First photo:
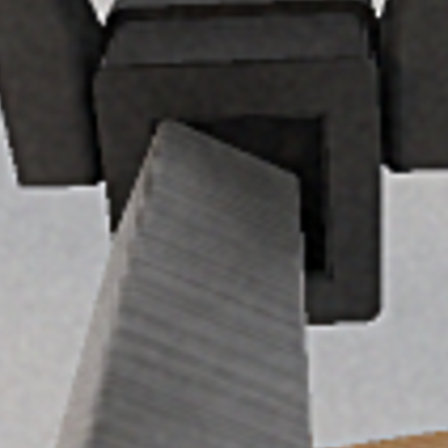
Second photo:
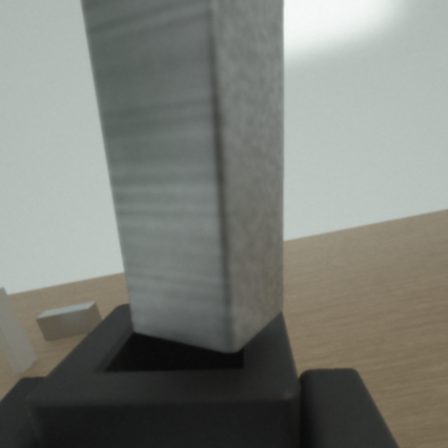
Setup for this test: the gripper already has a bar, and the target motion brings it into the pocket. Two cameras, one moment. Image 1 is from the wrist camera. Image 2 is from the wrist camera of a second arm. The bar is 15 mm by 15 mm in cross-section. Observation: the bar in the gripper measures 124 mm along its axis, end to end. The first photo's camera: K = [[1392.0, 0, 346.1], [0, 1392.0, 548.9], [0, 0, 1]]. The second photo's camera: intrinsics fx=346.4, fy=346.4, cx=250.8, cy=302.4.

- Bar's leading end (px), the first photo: [204, 214]
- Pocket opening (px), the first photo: [244, 202]
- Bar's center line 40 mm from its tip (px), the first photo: [183, 383]
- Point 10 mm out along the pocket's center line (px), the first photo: [242, 235]
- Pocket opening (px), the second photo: [184, 336]
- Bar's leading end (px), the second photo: [212, 318]
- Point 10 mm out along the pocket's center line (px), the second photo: [176, 264]
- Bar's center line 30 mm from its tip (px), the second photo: [193, 52]
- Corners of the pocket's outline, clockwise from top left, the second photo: [141, 315], [245, 312], [243, 365], [99, 369]
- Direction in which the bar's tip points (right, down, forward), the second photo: [0.03, 0.94, 0.35]
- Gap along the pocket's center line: 2 mm
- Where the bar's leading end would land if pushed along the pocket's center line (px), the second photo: [214, 334]
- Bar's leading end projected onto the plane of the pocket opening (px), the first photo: [205, 206]
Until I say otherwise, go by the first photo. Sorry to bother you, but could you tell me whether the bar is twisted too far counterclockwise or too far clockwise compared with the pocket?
Clockwise
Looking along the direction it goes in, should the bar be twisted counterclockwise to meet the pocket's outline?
Yes.
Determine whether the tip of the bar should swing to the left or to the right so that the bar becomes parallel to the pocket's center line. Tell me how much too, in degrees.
0 degrees
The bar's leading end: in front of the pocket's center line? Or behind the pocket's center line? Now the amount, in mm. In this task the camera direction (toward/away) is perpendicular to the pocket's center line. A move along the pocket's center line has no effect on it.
Behind, 1 mm
